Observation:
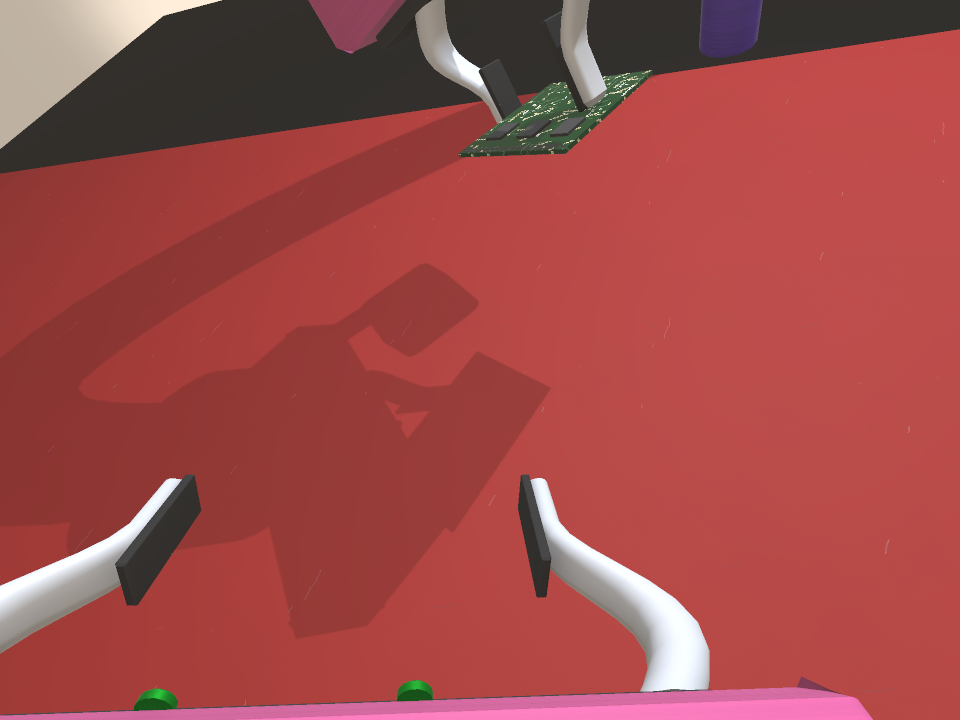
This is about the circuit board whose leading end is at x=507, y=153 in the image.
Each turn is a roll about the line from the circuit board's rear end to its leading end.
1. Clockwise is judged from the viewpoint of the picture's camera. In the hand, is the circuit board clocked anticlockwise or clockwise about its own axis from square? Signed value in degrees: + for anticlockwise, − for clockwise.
-19
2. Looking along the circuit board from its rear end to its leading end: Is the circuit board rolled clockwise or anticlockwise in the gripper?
Anticlockwise
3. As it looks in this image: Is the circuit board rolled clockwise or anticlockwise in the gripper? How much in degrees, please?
Clockwise, 19°
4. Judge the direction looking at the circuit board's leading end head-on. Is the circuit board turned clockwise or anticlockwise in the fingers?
Clockwise
